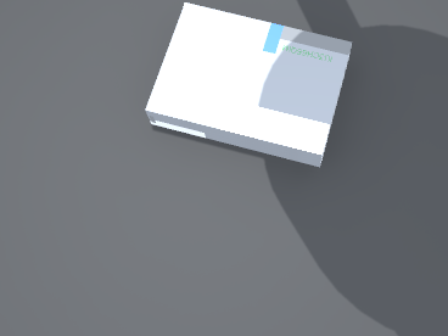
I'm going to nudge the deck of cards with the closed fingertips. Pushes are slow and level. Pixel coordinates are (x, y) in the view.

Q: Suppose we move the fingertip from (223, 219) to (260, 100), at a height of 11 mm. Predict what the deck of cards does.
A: It slides, and turns counterclockwise by about 20° (seen from above).

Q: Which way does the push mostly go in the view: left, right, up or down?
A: up
